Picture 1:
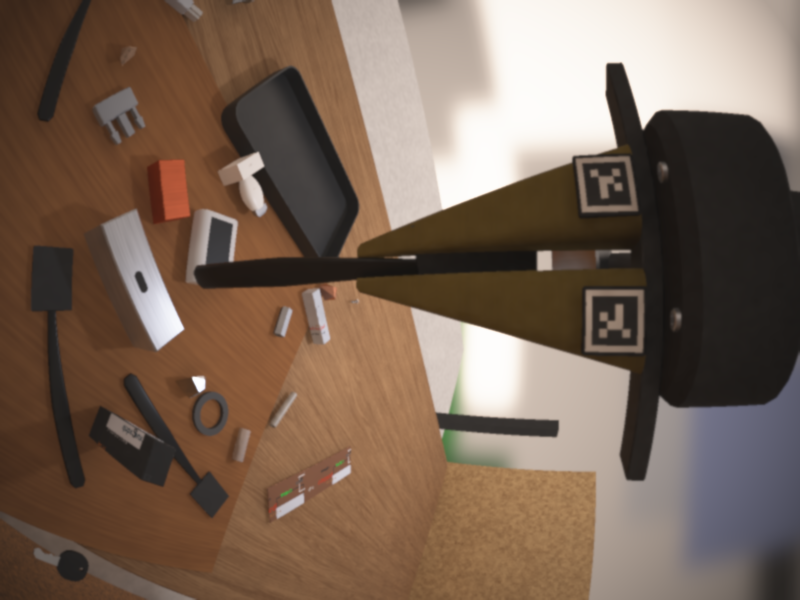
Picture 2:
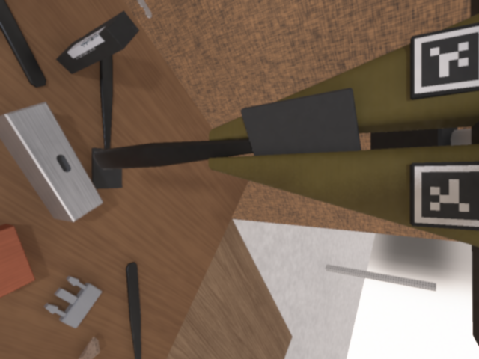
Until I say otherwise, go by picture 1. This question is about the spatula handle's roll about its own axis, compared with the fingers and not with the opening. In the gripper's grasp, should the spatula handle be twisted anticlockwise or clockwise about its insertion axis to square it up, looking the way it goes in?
Clockwise
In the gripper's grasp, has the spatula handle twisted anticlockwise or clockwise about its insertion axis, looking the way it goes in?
Anticlockwise
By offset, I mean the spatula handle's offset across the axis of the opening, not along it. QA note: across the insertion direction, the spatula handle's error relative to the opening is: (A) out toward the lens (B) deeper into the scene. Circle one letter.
B
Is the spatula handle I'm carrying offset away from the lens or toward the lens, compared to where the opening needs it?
It's offset away from the lens.
